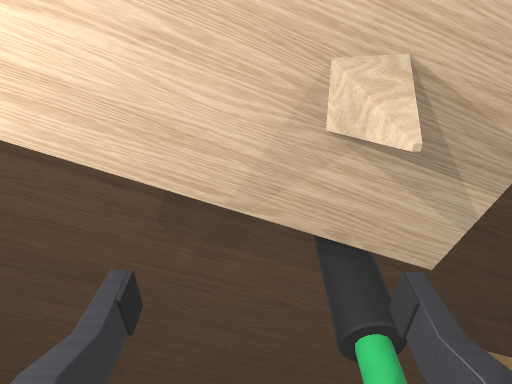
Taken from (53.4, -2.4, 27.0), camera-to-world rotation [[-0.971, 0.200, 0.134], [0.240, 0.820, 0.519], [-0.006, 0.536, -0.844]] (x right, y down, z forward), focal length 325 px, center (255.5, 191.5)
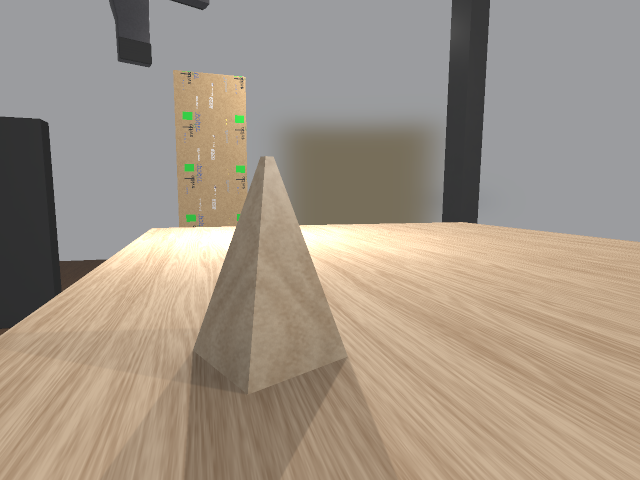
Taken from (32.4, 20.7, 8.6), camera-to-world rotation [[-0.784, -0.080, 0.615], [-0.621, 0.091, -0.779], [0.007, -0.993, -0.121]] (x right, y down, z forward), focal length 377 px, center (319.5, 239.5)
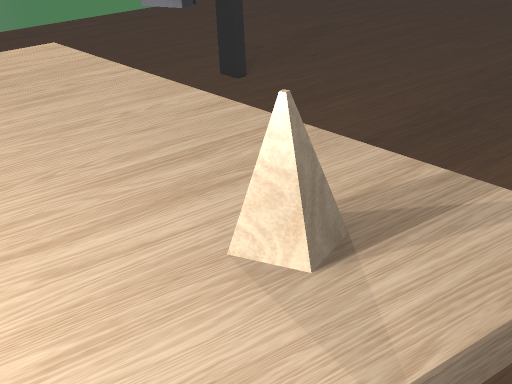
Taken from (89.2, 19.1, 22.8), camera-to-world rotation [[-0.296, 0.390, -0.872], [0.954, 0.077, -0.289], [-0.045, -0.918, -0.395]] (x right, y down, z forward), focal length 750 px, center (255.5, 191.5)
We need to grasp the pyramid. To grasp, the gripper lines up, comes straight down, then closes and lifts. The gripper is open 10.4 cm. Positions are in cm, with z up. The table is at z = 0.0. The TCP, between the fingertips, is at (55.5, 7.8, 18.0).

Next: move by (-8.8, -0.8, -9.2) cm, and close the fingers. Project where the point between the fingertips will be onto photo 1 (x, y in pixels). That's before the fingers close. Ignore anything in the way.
(404, 135)

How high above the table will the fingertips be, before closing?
8.8 cm

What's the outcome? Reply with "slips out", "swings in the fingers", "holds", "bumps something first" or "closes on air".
holds

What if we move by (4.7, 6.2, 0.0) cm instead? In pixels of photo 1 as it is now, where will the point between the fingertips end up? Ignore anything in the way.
(206, 382)

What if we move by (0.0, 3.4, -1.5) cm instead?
(280, 310)

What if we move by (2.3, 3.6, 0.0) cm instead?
(236, 347)

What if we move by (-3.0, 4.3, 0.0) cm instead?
(349, 341)
